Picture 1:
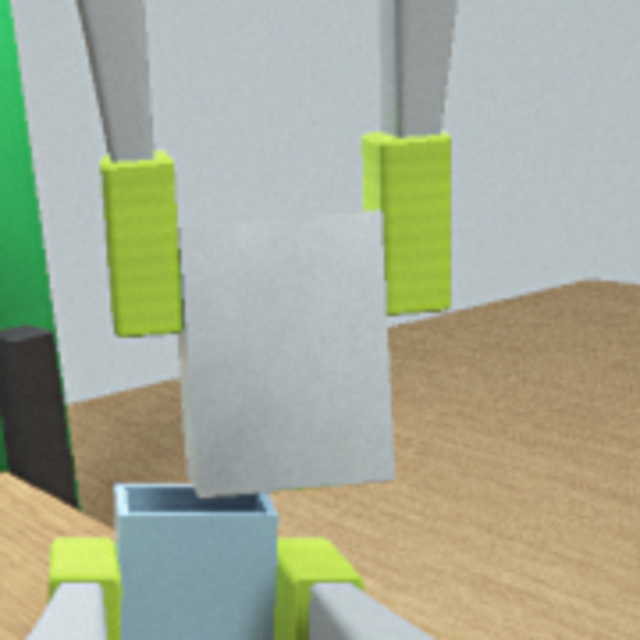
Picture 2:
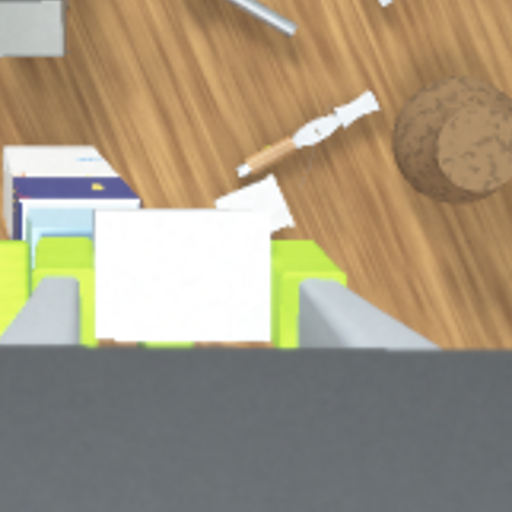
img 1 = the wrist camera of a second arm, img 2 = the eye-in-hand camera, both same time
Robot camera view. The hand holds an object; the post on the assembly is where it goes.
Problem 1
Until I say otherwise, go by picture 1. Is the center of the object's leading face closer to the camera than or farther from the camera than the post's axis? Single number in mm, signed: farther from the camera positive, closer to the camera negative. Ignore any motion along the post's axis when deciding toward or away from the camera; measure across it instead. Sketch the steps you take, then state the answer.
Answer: Picture 1: leading end at [286, 479], post at [194, 500]
Picture 2: leading end at [164, 262], post at [91, 266]
Let g be the gap along the axis, d the offset away from picture 1's camera, and s the offset to the right in picture 1
s ≈ 11.3 mm
In picture 1 it looks 2.9 mm out along the axis: 0.95 g + 0.3 d - 0.01 s = 2.9
In picture 2 it looks 4.5 mm out along the axis: 0.23 g - 0.81 d + 0.54 s = 4.5
Solving: g = 2.3 mm, d = 2.6 mm
Answer: 2.6

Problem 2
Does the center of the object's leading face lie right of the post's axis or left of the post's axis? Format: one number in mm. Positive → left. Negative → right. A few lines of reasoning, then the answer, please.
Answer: Leading end at [286, 479], post at [194, 500]
Gap along the axis ≈ 2.3 mm
Pushed straight on, it lands at [285, 497]
Its miss has a component of 90.9 px right
Scale that way ≈ 8.03 px/mm
Offset = 90.9 / 8.03 = 11.3 mm
Answer: -11.3

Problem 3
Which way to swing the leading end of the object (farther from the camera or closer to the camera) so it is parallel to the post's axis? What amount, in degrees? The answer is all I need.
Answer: 8° farther

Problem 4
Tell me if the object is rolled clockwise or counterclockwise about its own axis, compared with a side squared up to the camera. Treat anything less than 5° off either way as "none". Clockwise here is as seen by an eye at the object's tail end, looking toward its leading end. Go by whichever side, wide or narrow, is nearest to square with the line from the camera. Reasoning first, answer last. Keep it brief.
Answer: Across its leading end, its midline runs from [192, 487] to [379, 472]
Square to the camera, that would run from [192, 485] to [381, 473]
So it's rolled about 8° counterclockwise
Answer: counterclockwise

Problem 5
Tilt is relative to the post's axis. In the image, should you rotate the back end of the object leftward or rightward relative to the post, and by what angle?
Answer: Rightward, 6°

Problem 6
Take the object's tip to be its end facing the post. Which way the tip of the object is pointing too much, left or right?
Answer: It points too much to the right.
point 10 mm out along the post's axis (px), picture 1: [196, 422]
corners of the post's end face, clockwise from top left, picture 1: [115, 484], [264, 484], [278, 516], [119, 516]
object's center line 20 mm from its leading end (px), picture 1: [275, 320]
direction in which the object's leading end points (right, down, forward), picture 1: [0.08, 0.99, 0.14]
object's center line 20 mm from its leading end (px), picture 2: [175, 270]
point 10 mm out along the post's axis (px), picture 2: [97, 279]
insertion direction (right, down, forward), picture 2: [-0.09, -0.12, 0.99]
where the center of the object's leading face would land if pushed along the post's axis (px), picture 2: [162, 259]

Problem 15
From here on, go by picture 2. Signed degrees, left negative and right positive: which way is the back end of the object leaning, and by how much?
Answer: -5°
